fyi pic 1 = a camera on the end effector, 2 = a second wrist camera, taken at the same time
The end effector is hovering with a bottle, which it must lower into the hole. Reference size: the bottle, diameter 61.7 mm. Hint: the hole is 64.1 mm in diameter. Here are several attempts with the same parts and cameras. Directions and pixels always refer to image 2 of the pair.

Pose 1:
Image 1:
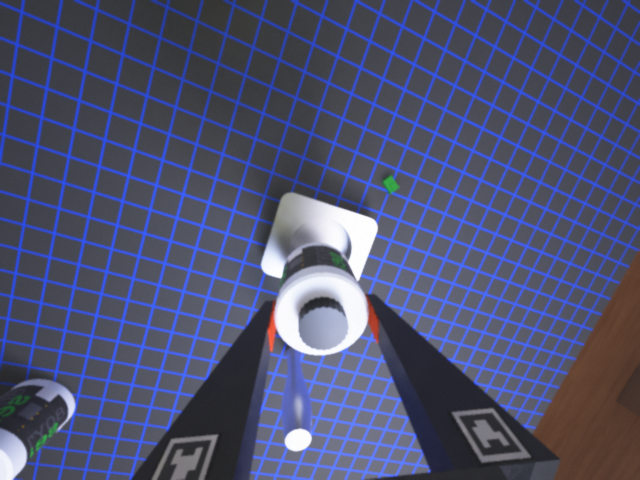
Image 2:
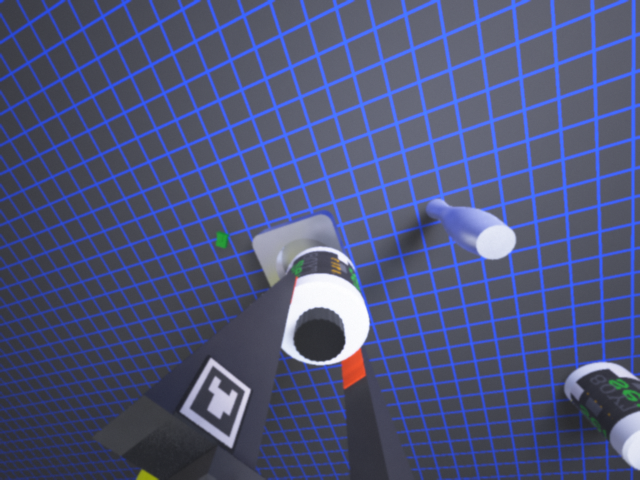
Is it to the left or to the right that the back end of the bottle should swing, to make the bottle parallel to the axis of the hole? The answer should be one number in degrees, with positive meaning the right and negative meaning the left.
-6
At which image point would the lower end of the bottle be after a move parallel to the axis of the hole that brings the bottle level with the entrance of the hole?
(324, 266)
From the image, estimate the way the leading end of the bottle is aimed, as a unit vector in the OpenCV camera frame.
[0.02, -0.31, 0.95]
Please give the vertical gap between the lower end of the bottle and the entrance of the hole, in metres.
0.0275 m

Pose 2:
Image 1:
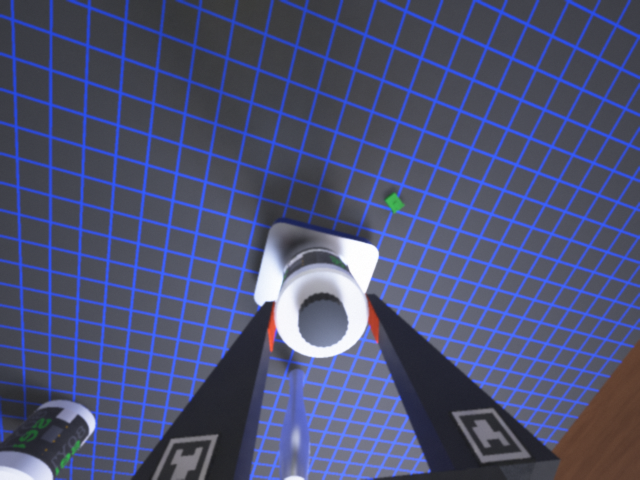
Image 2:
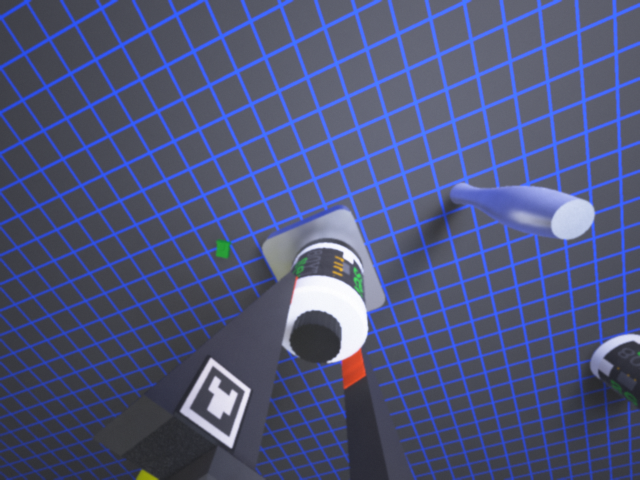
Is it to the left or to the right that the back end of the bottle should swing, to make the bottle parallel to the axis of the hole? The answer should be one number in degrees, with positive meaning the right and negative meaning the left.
+6
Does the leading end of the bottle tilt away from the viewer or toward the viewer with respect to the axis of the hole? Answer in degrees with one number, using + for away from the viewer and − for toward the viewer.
-5
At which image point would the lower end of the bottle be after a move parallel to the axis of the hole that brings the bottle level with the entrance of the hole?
(327, 272)
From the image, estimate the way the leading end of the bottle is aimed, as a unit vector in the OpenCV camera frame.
[0.12, -0.39, 0.91]
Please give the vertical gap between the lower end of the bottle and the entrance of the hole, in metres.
0.0046 m

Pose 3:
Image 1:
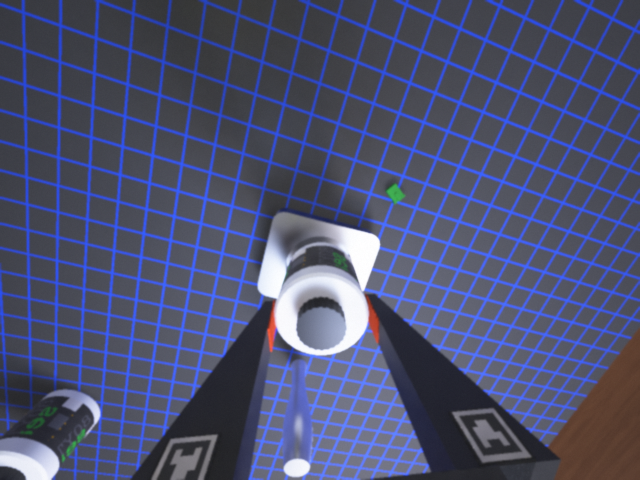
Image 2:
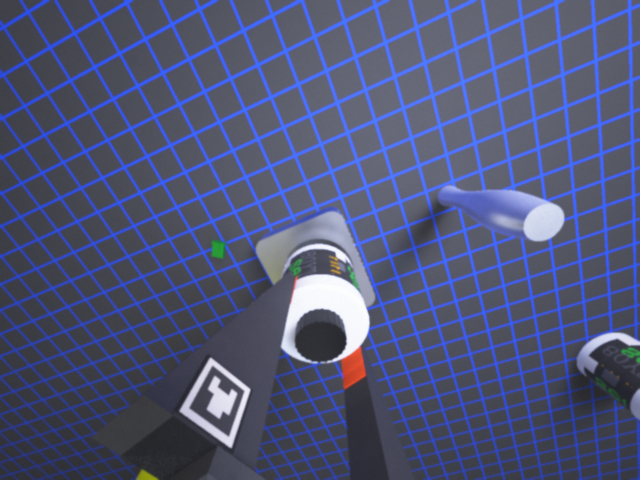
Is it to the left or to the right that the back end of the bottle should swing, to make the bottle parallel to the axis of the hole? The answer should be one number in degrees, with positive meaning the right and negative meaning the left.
-3
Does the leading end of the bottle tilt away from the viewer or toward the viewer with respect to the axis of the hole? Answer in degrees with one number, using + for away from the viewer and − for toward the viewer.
-3
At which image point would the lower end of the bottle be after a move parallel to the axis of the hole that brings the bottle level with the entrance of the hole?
(318, 270)
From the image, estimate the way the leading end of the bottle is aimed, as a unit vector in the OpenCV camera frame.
[-0.03, -0.36, 0.93]
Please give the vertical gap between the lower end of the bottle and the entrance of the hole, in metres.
0.0107 m
